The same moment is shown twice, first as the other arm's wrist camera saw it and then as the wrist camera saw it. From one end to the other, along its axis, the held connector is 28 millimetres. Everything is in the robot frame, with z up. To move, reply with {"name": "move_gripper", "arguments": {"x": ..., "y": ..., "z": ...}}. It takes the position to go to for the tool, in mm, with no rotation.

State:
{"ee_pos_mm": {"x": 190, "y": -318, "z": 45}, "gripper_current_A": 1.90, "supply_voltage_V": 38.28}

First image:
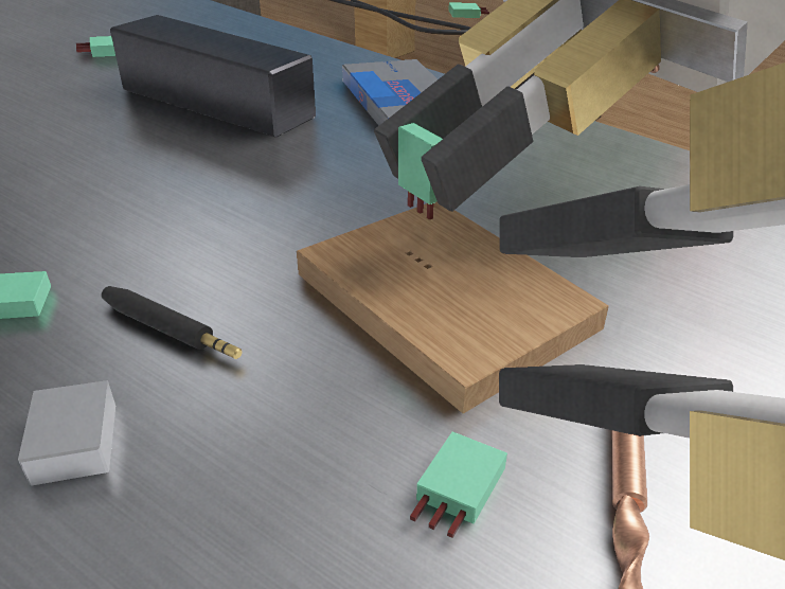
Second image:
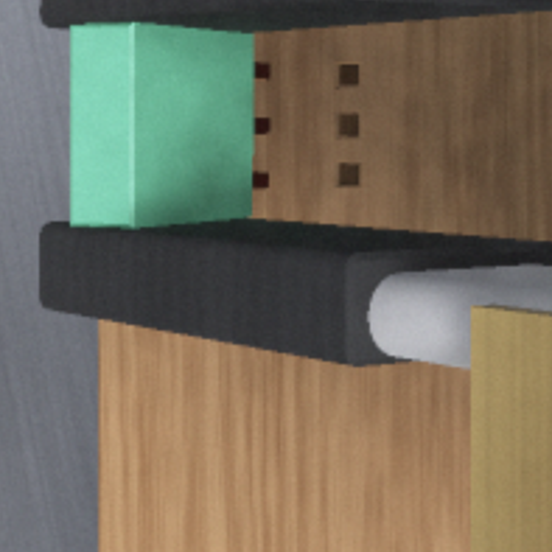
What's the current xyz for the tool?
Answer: {"x": 190, "y": -318, "z": 45}
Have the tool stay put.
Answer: {"name": "move_gripper", "arguments": {"x": 190, "y": -318, "z": 45}}
